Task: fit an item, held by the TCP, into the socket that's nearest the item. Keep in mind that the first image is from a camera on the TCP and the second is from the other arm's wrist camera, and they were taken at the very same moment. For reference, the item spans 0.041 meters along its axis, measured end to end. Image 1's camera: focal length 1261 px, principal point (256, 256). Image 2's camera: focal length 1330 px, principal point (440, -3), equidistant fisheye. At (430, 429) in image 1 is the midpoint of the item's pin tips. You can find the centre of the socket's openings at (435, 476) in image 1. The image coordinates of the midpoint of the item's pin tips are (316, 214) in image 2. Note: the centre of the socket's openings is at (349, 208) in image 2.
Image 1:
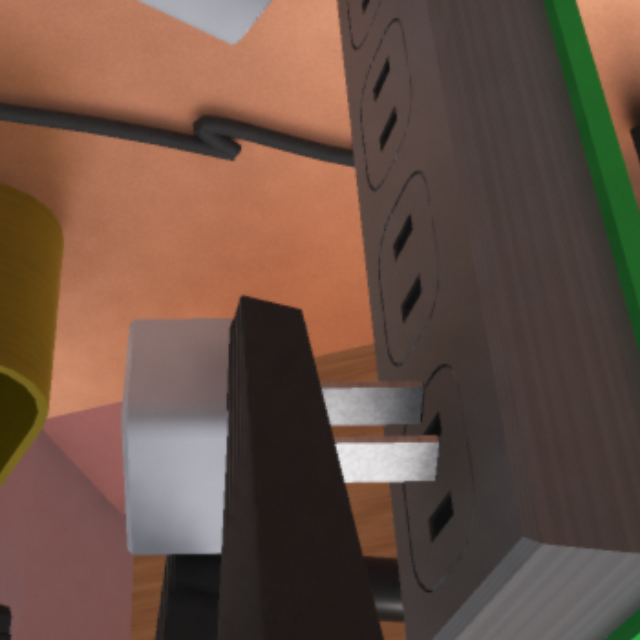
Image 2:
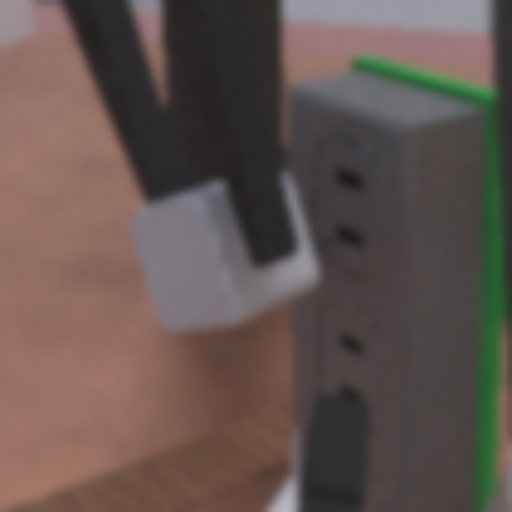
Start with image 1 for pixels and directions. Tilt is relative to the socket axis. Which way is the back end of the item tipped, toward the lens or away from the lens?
Away from the lens
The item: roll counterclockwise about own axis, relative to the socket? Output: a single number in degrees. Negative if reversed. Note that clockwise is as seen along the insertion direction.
22
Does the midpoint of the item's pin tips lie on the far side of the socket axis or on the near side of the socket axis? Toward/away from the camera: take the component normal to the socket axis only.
near side
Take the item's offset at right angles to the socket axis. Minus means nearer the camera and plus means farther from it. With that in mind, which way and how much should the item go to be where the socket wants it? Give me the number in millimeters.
+5 mm
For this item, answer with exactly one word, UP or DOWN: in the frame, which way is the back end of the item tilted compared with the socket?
DOWN
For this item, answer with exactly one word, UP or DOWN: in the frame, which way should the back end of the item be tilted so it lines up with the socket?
UP
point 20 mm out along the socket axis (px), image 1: (297, 461)
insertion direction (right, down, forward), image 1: [0.97, 0.14, 0.21]
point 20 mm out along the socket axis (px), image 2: (272, 228)
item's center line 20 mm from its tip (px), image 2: (253, 239)
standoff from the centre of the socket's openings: 3 mm
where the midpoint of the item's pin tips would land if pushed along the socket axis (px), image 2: (328, 211)
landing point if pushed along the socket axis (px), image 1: (452, 431)
